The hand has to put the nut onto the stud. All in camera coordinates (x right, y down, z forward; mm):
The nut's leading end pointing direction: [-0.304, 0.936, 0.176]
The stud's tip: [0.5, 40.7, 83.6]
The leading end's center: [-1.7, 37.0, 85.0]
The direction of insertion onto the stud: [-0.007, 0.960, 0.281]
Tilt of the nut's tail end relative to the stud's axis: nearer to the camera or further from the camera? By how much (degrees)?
6° further

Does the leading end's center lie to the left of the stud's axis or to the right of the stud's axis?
Left

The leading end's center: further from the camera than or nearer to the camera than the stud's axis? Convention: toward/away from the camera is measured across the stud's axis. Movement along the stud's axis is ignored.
Further

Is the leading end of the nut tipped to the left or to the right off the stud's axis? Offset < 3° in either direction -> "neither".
Left
